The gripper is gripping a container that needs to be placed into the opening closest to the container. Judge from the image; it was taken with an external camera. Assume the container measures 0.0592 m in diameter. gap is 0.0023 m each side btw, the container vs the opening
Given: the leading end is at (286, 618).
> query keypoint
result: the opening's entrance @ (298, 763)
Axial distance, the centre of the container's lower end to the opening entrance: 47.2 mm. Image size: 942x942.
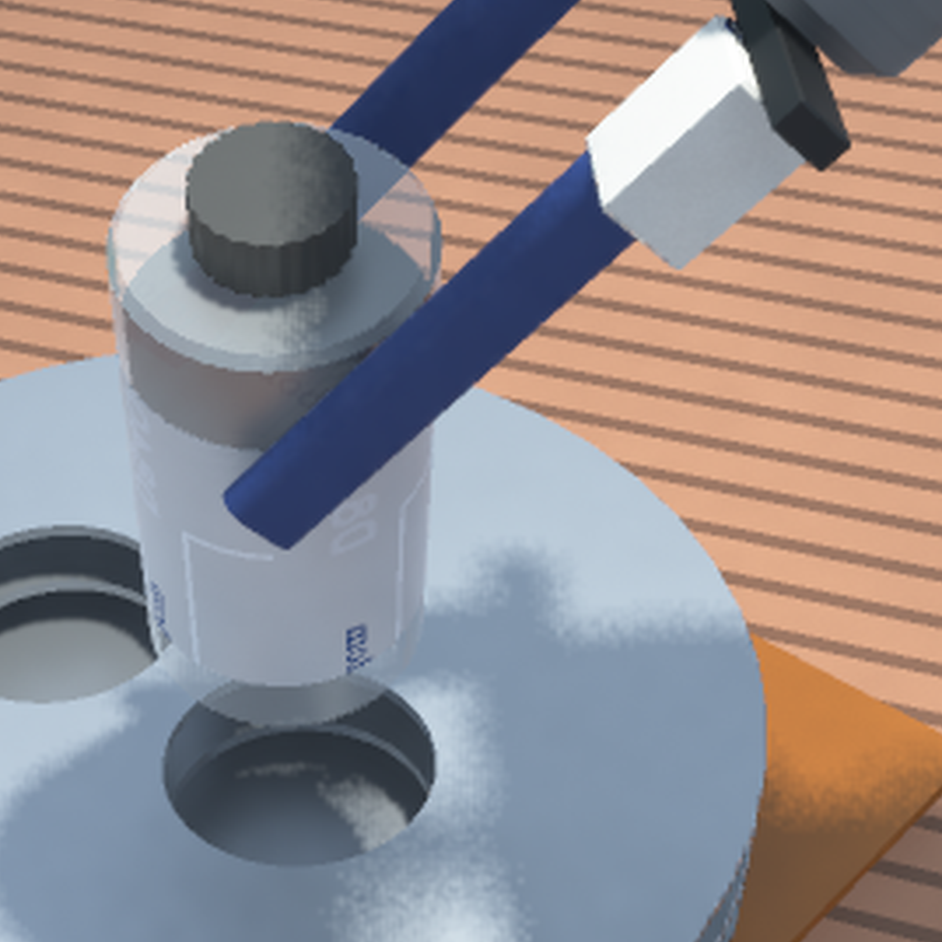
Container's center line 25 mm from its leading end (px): (283, 544)
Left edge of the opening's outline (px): (162, 769)

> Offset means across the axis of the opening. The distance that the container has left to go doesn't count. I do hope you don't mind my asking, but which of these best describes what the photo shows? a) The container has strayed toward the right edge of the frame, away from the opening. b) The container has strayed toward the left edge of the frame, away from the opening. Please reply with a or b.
b
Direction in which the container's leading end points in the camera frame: [0.06, 0.46, 0.89]
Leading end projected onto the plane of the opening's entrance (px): (293, 768)

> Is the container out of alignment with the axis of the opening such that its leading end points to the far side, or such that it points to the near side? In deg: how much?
10.1° to the far side

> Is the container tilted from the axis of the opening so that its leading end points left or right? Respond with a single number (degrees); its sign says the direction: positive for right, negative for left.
-0.3
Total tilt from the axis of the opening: 10.1°
